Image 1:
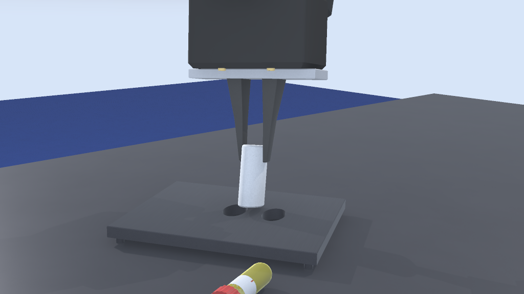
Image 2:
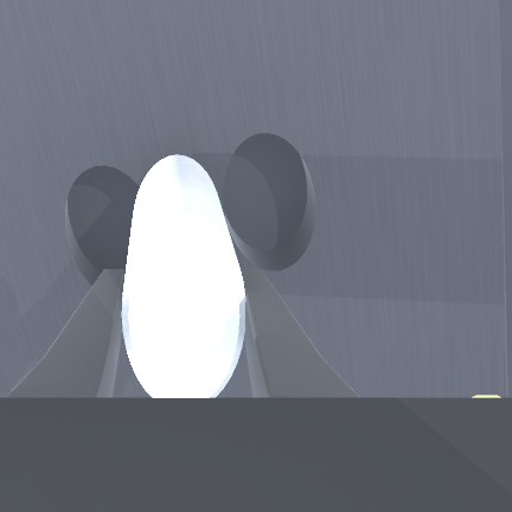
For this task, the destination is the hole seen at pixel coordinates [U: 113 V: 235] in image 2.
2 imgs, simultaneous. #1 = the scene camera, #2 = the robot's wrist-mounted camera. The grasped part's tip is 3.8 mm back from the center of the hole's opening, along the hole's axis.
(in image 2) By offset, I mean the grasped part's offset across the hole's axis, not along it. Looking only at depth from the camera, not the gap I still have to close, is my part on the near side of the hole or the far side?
It's on the near side.

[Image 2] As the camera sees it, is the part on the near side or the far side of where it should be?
the near side

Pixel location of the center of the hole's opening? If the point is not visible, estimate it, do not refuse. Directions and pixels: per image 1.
[235, 210]

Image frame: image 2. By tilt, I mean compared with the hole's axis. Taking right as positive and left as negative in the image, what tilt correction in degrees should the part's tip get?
-2°

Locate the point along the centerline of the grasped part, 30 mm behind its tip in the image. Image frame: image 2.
[182, 291]

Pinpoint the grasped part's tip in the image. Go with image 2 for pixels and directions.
[177, 229]

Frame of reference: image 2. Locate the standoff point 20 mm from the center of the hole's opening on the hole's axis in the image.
[112, 297]

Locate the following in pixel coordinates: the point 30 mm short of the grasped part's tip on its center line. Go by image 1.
[254, 159]

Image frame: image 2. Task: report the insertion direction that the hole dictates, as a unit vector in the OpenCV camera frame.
[-0.07, -0.43, 0.90]

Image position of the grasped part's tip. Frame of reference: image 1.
[251, 205]

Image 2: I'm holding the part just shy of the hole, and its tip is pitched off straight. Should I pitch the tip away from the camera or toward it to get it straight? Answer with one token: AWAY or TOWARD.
TOWARD

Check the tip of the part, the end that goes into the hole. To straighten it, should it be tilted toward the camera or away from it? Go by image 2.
Toward the camera

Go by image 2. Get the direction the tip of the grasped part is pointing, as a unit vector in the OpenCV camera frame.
[-0.03, -0.25, 0.97]

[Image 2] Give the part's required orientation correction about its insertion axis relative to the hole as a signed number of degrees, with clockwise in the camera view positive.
-11°

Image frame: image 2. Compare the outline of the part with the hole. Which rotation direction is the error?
Clockwise

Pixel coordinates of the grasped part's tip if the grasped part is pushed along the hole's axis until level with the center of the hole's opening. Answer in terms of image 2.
[176, 219]

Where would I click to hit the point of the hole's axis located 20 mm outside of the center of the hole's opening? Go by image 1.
[235, 180]

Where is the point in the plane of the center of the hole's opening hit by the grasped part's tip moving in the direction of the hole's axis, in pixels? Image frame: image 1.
[250, 211]

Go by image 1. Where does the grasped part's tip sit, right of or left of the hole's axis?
right

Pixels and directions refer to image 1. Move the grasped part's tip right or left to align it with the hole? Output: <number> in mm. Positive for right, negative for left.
-10.3

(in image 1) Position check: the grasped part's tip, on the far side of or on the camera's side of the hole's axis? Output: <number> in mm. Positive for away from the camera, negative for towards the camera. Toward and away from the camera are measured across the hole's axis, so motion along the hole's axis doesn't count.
-2.5

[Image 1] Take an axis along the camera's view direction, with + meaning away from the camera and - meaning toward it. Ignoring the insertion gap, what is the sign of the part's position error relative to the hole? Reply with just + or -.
-
